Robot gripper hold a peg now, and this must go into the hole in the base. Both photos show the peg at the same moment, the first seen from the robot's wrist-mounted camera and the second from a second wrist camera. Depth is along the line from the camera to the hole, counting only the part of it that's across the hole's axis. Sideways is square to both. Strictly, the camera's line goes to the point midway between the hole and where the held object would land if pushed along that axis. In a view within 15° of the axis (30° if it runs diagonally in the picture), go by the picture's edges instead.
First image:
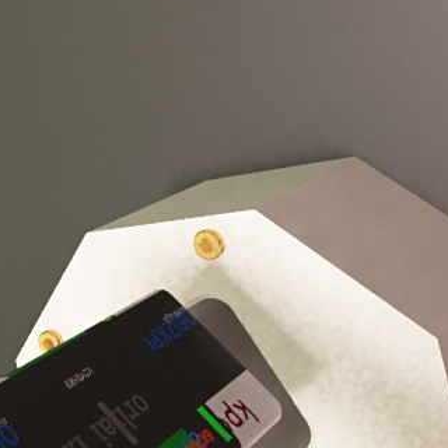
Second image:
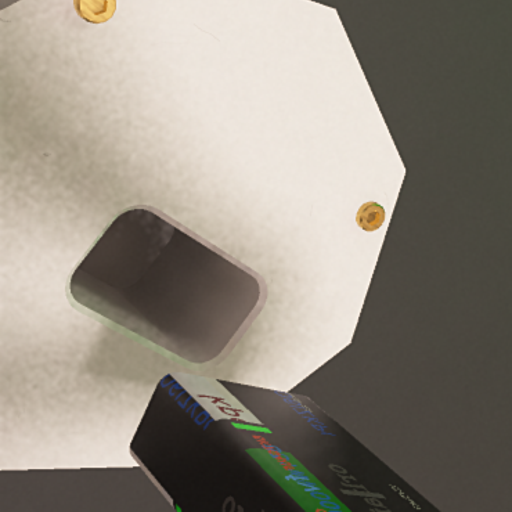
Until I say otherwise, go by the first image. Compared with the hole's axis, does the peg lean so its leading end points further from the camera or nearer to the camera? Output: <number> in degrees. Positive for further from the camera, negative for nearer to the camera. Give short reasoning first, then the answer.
If it were straight, the peg would be seen about 32° from end-on
It's seen about 32° from end-on
Its rear end leans 32 - 32 = 0°
=> 0

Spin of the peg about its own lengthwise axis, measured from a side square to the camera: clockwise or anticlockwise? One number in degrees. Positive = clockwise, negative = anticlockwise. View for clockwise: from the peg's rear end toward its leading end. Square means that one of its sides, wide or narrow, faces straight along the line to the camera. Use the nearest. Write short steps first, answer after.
Across its leading end, its midline runs from (135, 310) to (260, 437)
Square to the camera, that would run from (142, 303) to (252, 443)
So it's rolled about 8° anticlockwise
=> -8

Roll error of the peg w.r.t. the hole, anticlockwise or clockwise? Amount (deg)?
14 degrees anticlockwise

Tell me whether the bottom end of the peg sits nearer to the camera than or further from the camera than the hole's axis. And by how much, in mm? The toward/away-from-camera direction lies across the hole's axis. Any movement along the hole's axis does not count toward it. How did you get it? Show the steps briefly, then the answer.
The first image: leading end at (196, 371), hole at (228, 386)
The second image: leading end at (225, 426), hole at (173, 291)
Let g be the gap along the axis, d the offset away from the first image's camera, and s the offset downward in the first image
s ≈ -5.1 mm
In the first image it looks 2.5 mm out along the axis: 0.52 g + 0.85 d + 0.02 s = 2.5
In the second image it looks 19.8 mm out along the axis: 0.52 g - 0.25 d - 0.81 s = 19.8
Solving: g = 24.4 mm, d = -11.9 mm
=> 11.9 mm nearer

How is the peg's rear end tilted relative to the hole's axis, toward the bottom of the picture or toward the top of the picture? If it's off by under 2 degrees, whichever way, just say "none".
none
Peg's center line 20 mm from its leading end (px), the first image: (138, 414)
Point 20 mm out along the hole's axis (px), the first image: (180, 425)
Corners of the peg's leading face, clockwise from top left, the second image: (164, 369), (316, 397), (280, 477), (123, 458)
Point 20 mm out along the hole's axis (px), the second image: (226, 337)
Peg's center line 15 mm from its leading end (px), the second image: (271, 472)
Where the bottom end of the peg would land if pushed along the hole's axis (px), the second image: (162, 363)
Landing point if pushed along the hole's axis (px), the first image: (254, 328)
